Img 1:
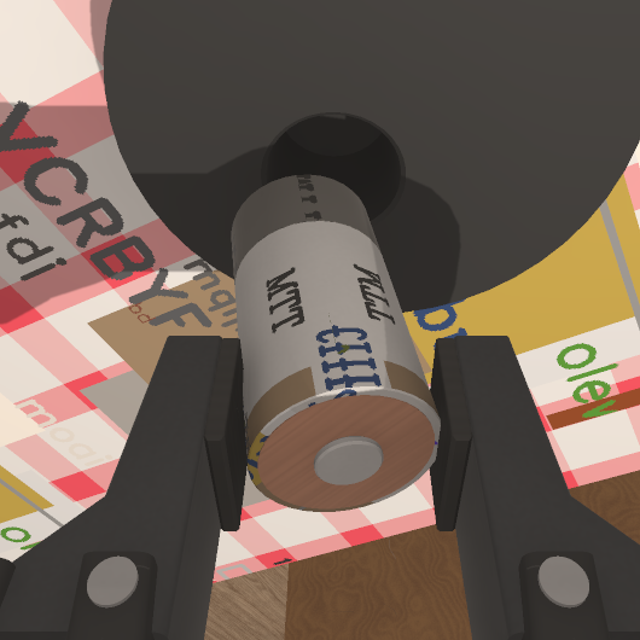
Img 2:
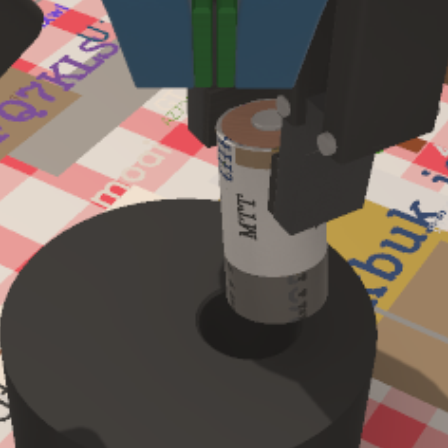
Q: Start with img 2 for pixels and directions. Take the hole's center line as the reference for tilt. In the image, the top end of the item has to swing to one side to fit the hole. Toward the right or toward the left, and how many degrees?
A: Toward the right, 6°

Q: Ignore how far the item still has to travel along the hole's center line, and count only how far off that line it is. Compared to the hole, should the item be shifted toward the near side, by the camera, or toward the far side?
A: Toward the far side, 2.5 mm.

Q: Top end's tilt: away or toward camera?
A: away

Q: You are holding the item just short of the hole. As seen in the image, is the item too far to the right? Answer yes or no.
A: Yes

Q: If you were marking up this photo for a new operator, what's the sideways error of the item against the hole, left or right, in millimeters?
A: Right, 6.9 mm

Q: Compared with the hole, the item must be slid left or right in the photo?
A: Left
